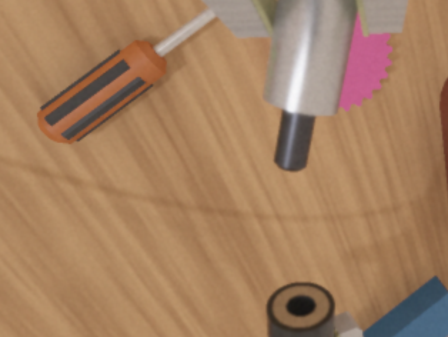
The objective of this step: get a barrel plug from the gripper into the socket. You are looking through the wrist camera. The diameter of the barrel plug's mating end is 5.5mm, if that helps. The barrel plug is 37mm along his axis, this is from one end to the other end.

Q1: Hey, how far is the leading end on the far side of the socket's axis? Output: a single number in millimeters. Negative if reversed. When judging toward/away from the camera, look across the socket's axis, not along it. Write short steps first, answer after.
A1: Leading end at (289, 167), socket at (301, 305)
Gap along the axis ≈ 29.5 mm
Pushed straight in, it lands at (290, 292)
Its miss has a component of 13.9 px away from the camera
Scale that way ≈ 3.77 px/mm
Offset = 13.9 / 3.77 = 3.7 mm
Final answer: 3.7

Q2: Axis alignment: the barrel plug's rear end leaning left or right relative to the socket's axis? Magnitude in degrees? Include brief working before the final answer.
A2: Leading end at (289, 167)
20 mm back along its center line: (310, 48)
If it were straight, that would be at (288, 54)
The difference has a component of 22.6 px right
At about 6.75 px/mm, that's 22.6 / 6.75 = 3.3 mm
Its rear end leans asin(3.3 / 20) = 9° that way, so its leading end points left
Final answer: Right, 9°

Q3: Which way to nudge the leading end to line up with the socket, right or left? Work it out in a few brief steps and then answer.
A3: Leading end at (289, 167), socket at (301, 305)
Gap along the axis ≈ 29.5 mm
Pushed straight in, it lands at (290, 292)
Its miss has a component of 10.6 px left
Scale that way ≈ 5.25 px/mm
Offset = 10.6 / 5.25 = 2.0 mm
Final answer: Right

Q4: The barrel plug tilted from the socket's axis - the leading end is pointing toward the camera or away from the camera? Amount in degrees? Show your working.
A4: If it were straight, the barrel plug would be seen about 57° from end-on
It's seen about 71° from end-on
Its rear end leans 71 - 57 = 14° away from the camera, so its leading end points toward the camera
Final answer: Toward, 14°
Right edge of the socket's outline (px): (316, 305)
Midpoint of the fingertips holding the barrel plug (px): (320, 20)
